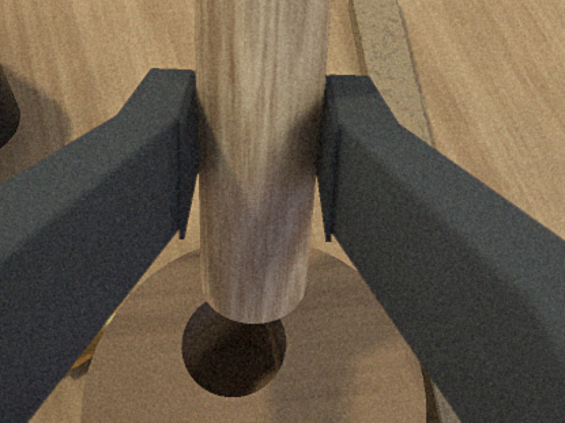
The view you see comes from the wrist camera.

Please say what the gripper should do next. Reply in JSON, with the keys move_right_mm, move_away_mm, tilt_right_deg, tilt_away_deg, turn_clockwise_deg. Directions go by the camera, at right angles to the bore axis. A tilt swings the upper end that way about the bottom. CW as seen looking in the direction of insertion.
{"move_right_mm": -4.4, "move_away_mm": -8.0, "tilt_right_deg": 0, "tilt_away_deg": -19, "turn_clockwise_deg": 0}
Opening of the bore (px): (234, 343)
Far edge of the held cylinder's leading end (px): (254, 241)
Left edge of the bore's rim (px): (181, 343)
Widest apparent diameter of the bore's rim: 106 px
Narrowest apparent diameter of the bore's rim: 103 px
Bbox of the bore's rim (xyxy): [181, 292, 286, 397]
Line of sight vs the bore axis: 16°
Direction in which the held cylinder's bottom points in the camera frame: [-0.06, 0.80, 0.60]
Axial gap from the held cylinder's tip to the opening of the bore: 22.7 mm
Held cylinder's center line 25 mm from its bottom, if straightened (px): (256, 237)
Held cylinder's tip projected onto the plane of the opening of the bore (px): (252, 312)
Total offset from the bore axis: 9.2 mm
